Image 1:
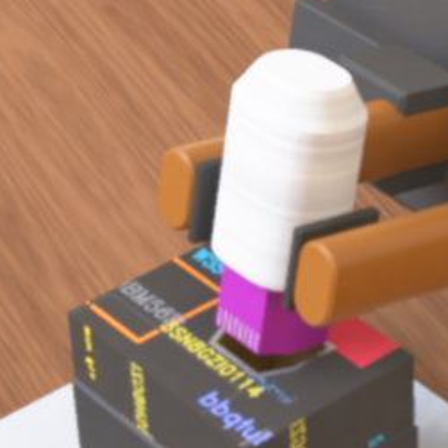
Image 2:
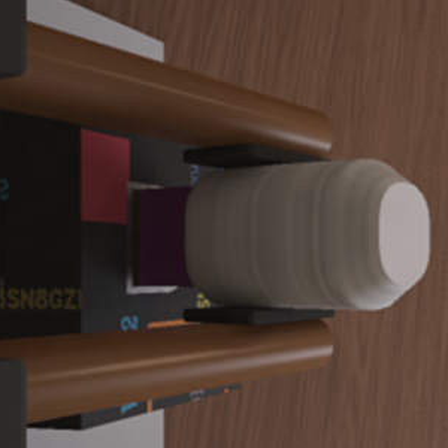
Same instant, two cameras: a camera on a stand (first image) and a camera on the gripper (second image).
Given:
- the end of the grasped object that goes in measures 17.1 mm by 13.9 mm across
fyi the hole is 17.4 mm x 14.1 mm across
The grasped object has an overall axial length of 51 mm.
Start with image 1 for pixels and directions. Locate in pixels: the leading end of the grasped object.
(266, 330)

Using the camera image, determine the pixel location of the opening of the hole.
(267, 341)

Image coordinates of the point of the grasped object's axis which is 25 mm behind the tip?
(284, 207)

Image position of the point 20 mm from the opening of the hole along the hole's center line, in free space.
(262, 251)

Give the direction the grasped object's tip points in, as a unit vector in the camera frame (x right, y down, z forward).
[-0.13, 0.86, 0.50]

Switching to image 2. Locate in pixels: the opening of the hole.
(163, 239)

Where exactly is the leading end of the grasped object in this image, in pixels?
(175, 239)

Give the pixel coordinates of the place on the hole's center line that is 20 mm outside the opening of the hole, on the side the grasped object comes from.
(261, 238)

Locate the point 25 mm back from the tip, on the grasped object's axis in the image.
(279, 237)

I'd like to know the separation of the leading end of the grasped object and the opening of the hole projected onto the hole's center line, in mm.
2.5 mm

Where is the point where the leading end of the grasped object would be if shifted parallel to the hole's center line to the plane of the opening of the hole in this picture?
(163, 239)

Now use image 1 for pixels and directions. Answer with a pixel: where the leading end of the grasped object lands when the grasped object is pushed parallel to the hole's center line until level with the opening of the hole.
(266, 341)

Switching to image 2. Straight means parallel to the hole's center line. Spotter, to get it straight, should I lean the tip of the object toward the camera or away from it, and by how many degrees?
Toward the camera, 12.5°

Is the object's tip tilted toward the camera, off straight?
No.

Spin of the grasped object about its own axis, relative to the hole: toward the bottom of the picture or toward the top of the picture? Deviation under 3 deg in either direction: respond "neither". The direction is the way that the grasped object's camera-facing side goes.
neither

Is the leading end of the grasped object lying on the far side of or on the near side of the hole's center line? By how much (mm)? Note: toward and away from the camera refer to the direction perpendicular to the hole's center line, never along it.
far side, 0.1 mm
